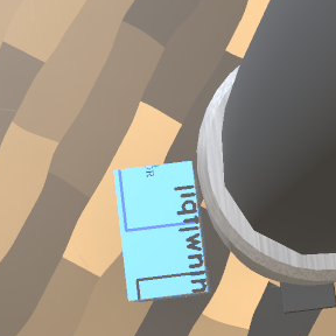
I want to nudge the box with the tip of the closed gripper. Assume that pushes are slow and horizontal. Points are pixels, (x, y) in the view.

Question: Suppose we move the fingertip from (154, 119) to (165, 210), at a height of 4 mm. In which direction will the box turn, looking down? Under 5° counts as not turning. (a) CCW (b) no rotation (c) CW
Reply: b
